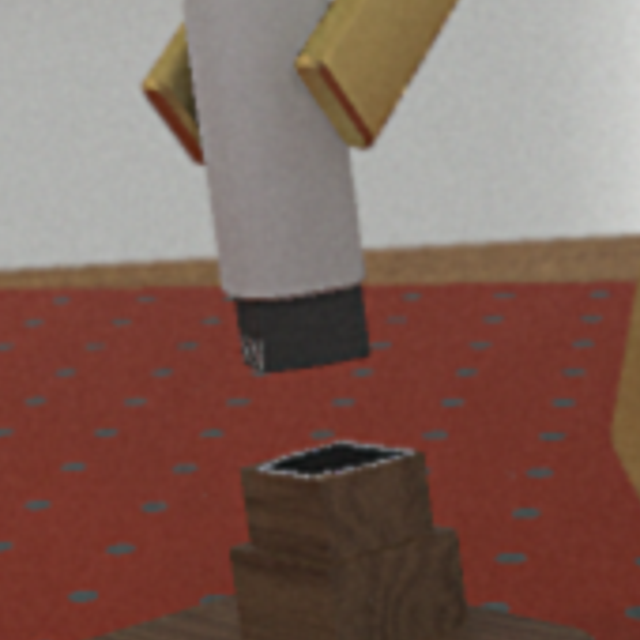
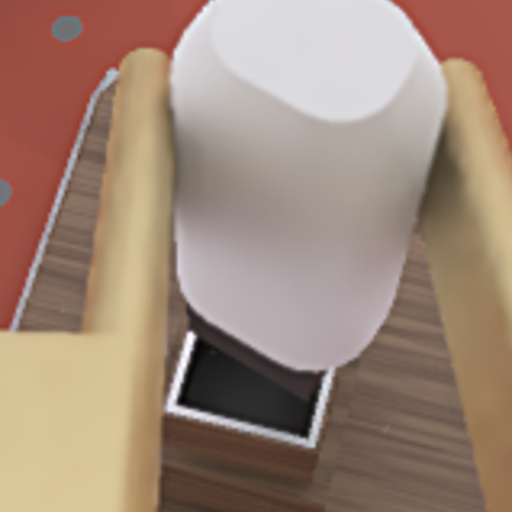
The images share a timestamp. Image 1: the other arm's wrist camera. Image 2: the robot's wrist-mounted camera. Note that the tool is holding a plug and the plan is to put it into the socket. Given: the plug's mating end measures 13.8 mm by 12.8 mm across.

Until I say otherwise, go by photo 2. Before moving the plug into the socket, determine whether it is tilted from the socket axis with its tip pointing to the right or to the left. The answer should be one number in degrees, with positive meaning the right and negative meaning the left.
0
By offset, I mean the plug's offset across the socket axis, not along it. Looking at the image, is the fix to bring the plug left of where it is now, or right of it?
The fix is to bring it left.
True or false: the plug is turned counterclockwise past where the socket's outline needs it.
False
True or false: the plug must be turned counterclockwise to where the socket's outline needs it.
True
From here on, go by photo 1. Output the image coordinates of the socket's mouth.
(330, 460)
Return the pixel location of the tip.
(303, 360)
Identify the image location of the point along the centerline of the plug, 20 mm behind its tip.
(282, 200)
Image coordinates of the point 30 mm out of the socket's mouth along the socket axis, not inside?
(298, 221)
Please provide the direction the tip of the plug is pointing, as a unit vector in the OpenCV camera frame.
[0.15, 0.97, 0.19]
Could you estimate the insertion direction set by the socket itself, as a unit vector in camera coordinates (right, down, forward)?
[0.15, 0.97, 0.19]
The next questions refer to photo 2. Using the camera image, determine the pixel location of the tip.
(281, 316)
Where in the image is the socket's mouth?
(257, 364)
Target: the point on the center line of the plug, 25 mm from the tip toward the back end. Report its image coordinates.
(294, 202)
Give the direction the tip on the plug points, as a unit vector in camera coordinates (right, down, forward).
[-0.04, 0.44, 0.90]
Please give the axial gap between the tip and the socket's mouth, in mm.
12.7
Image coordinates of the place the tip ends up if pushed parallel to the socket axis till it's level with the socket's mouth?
(276, 362)
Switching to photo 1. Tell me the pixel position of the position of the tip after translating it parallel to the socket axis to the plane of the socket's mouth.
(317, 460)
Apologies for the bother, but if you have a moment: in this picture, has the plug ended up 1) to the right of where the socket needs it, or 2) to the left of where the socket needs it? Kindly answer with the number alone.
2
